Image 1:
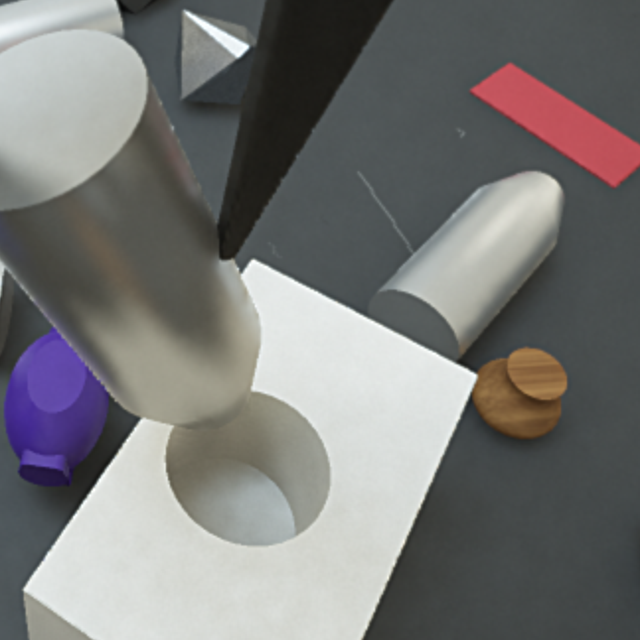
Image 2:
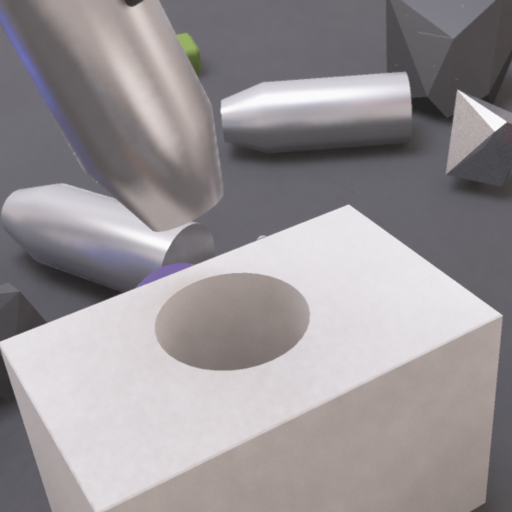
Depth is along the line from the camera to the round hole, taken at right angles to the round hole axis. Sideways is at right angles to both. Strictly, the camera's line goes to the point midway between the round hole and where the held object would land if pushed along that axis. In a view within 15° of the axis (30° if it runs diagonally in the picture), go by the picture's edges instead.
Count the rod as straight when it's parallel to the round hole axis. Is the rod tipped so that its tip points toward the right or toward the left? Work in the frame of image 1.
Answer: Its tip points toward the right.
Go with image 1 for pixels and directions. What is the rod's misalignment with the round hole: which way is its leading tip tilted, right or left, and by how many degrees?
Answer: Right, 21 degrees
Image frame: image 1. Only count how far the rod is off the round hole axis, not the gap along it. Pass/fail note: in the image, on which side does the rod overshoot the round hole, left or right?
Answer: Left
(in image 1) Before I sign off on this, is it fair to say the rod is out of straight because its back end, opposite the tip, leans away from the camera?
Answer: No
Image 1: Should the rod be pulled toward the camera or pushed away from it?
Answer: pulled
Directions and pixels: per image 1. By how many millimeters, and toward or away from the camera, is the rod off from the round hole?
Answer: 0.8 mm away from the camera.
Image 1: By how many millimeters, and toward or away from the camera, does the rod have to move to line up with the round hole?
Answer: 0.8 mm toward the camera.
